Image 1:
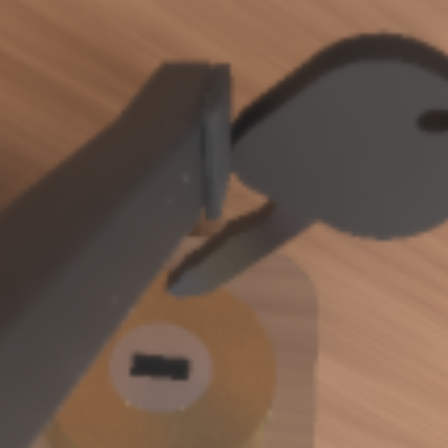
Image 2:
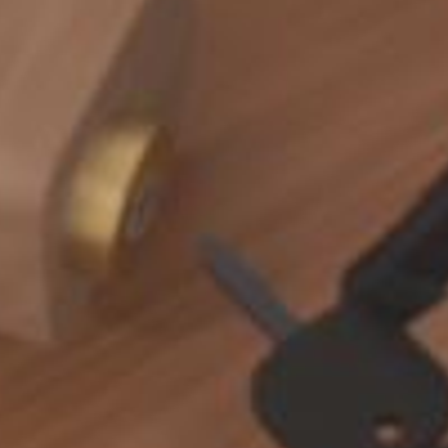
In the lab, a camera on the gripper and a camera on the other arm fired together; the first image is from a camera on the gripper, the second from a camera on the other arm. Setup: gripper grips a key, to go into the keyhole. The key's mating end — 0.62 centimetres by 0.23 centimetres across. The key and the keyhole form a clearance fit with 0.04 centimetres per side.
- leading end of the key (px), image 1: (172, 286)
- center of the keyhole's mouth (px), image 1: (160, 367)
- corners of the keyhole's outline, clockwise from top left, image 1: (132, 353), (191, 358), (188, 381), (129, 375)
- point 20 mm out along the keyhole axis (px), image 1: (174, 268)
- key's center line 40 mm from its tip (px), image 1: (408, 126)
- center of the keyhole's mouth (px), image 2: (142, 204)
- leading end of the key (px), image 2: (205, 239)
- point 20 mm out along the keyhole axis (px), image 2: (259, 242)
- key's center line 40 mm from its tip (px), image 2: (370, 414)
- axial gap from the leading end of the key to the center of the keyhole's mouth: 10.9 mm
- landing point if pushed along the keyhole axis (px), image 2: (142, 219)
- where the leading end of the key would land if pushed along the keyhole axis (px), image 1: (165, 338)
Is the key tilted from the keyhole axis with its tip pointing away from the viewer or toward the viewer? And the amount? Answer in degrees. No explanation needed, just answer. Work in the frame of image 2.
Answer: away, 20.4 degrees
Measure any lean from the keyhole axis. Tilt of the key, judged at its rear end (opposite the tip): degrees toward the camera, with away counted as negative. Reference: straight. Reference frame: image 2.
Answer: 20.4°
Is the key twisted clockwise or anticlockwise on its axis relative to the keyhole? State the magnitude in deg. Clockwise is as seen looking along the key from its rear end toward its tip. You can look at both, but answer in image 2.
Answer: anticlockwise, 3.7 degrees
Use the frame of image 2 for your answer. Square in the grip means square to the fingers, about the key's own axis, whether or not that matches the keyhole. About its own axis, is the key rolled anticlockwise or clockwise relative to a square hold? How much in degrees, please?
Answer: anticlockwise, 2.0 degrees
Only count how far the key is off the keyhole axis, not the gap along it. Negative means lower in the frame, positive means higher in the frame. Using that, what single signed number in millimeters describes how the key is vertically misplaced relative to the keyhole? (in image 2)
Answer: -2.3 mm
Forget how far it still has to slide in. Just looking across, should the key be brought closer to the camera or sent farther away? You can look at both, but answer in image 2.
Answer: closer
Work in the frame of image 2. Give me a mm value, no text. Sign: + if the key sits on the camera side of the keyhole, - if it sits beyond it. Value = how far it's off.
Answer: -3.2
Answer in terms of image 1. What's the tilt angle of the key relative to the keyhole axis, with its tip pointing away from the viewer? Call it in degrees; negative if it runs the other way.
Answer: 2.3
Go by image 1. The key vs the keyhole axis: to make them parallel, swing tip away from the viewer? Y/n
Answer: no
